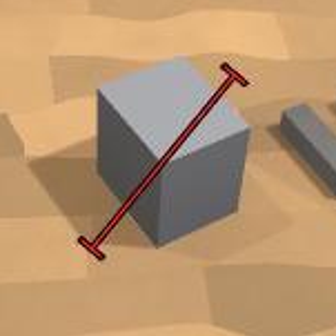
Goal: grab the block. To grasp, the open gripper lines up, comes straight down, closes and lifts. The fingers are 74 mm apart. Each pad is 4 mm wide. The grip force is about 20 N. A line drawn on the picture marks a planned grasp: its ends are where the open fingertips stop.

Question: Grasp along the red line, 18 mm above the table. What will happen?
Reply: It's held firmly, and lifts cleanly.
